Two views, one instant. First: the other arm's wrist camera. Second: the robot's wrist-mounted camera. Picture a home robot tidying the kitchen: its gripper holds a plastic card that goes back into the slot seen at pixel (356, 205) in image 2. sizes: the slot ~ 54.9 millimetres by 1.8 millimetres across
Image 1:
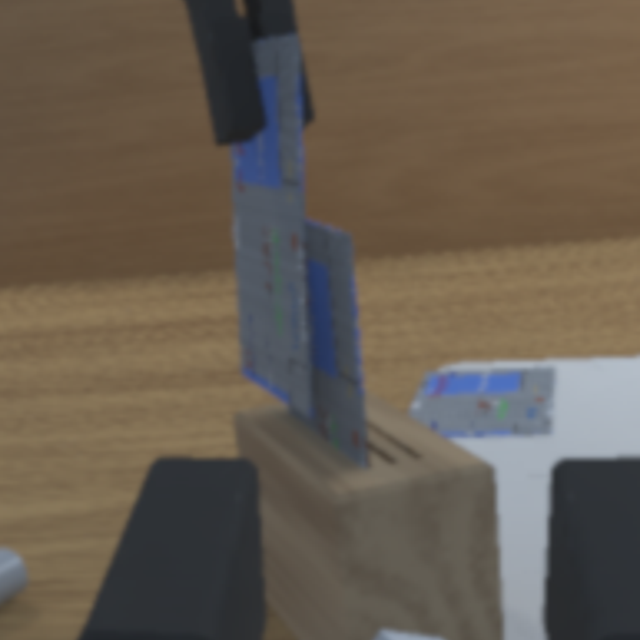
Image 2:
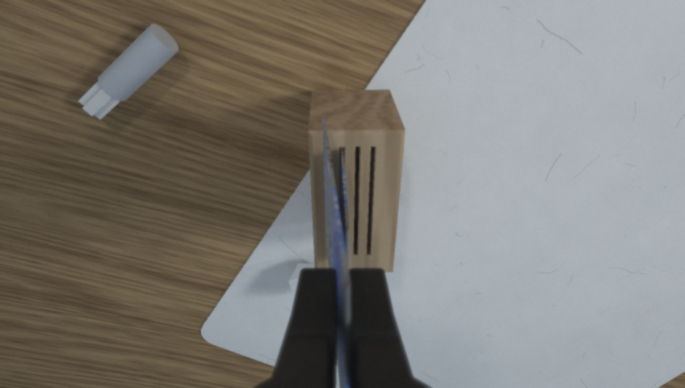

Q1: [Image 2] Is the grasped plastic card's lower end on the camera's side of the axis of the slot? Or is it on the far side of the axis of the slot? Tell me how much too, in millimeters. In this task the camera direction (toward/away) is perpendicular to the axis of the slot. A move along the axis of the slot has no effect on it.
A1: Camera's side, 16.4 mm

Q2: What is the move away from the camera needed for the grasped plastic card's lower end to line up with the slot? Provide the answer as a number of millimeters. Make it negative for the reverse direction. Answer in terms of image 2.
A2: 16.4

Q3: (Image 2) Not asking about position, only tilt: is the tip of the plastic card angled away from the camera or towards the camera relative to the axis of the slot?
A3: Away

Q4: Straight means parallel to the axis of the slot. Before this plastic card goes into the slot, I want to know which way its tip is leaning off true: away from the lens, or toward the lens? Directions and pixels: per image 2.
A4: Away from the lens

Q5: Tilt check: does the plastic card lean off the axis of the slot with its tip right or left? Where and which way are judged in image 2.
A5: Left
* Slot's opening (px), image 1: (348, 430)
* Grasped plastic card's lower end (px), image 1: (274, 394)
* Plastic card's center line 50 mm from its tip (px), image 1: (265, 191)
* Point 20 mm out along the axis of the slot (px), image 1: (341, 350)
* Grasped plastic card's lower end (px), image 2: (325, 182)
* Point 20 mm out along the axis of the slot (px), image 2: (359, 234)
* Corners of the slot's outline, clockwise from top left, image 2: (355, 148), (359, 148), (357, 254), (353, 254)
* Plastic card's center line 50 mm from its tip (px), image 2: (334, 267)
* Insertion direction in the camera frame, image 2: [-0.03, -0.53, 0.85]
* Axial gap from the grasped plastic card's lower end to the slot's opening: 7.4 mm
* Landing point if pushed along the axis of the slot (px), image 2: (325, 173)
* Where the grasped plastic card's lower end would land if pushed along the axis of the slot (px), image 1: (277, 423)

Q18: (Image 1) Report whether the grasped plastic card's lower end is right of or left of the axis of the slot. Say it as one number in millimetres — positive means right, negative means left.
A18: -17.1

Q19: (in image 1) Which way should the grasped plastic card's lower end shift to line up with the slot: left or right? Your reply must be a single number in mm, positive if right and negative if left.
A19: 17.1
